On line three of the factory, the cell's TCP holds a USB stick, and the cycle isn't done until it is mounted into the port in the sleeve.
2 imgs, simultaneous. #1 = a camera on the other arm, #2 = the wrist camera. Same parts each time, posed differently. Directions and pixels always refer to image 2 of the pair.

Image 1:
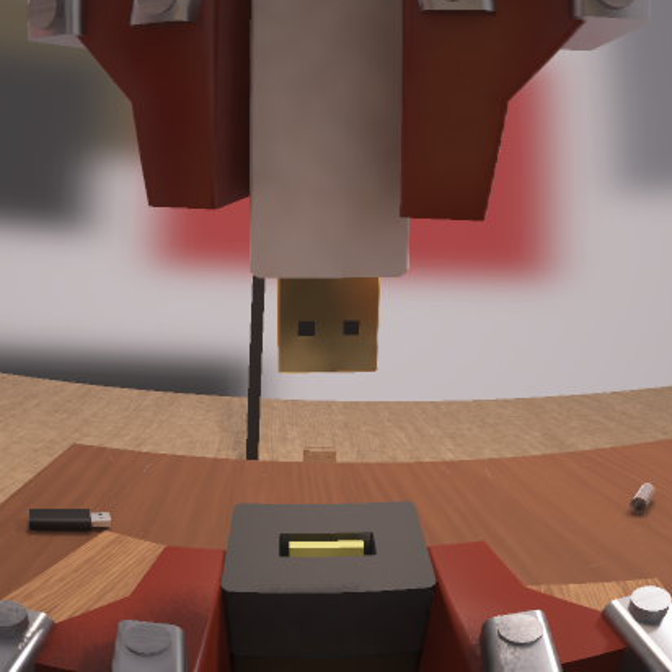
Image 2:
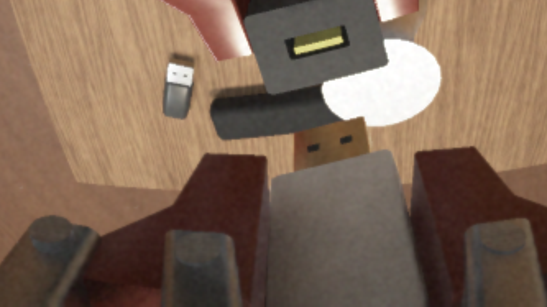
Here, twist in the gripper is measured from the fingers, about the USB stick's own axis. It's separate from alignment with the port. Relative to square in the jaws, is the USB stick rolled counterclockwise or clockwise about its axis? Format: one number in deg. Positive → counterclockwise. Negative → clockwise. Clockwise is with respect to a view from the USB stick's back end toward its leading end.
16

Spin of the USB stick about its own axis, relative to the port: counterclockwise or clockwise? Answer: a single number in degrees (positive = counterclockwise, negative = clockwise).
2

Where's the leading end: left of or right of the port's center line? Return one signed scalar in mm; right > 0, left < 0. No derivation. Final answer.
1.8
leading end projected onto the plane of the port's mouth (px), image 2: (328, 75)

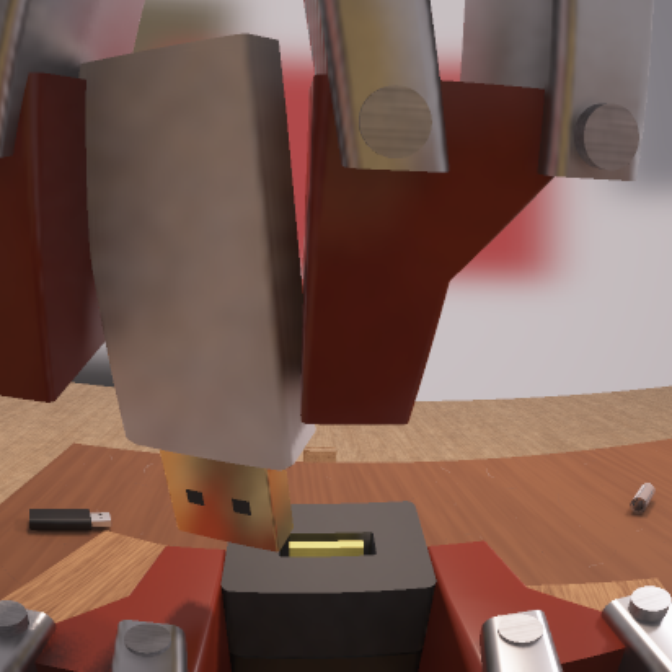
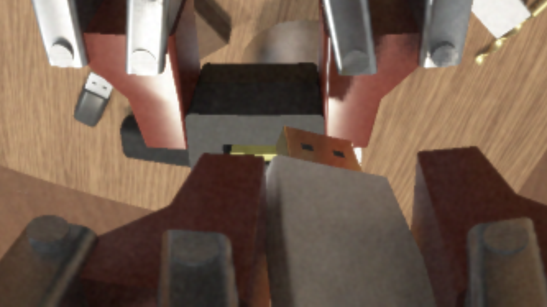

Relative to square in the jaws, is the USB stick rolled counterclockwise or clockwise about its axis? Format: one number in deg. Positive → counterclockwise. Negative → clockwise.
-20

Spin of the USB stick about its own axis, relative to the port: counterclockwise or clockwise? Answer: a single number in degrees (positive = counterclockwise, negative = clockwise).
-20

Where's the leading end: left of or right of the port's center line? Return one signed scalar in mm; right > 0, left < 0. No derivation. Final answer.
10.1
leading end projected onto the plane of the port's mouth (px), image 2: (311, 115)

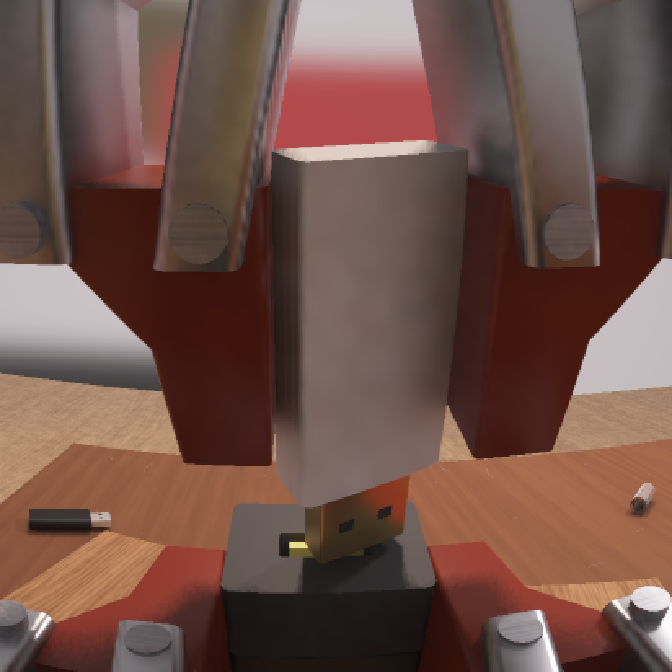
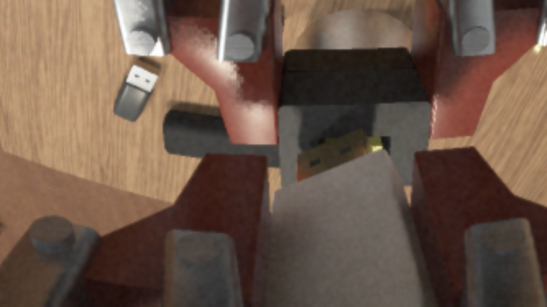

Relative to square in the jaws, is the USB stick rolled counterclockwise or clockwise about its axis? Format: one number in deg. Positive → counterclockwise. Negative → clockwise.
25

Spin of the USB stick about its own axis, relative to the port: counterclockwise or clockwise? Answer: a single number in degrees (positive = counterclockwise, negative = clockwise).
25

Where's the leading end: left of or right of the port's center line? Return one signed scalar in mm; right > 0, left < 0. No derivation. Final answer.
-3.4
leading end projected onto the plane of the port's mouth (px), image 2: (334, 147)
